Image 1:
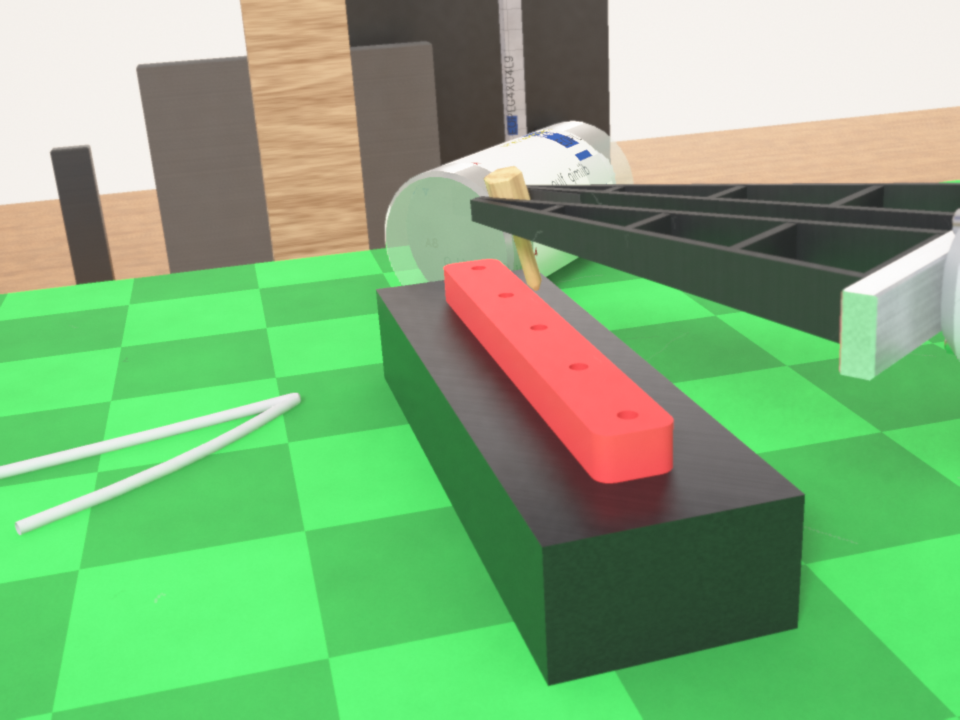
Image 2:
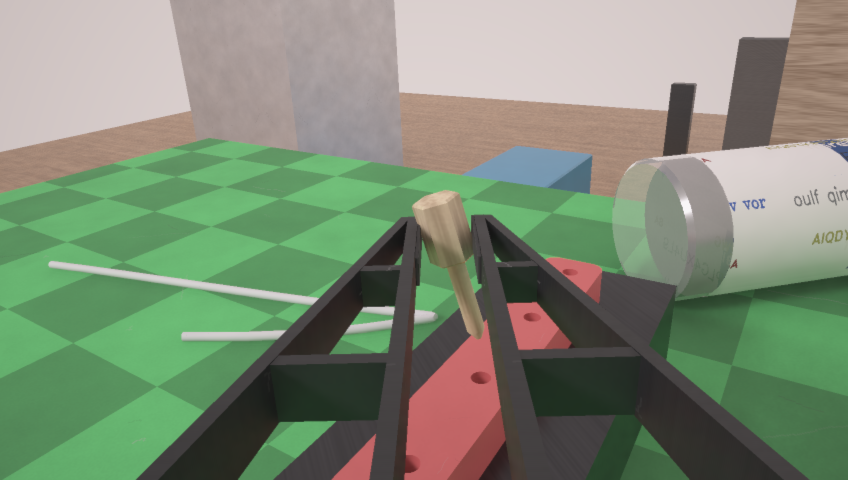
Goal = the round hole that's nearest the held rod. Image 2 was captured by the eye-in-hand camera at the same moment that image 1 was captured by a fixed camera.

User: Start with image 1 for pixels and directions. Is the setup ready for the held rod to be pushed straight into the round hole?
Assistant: Not yet. Tilt the held rod's tail end 13 deg to the right and 9 deg away from the viewer, pivoting on its leading end. Then guide it straight in.
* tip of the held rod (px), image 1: [536, 289]
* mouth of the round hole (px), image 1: [538, 327]
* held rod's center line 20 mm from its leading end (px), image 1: [517, 225]
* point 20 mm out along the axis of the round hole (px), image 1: [536, 259]
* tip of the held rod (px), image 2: [478, 337]
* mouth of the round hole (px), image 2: [480, 377]
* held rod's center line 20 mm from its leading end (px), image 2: [454, 261]
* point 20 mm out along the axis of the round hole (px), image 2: [480, 305]
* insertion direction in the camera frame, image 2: [0.04, 0.92, 0.39]
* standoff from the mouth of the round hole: 11.4 mm
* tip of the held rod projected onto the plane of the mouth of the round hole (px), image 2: [479, 378]
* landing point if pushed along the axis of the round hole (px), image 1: [538, 328]
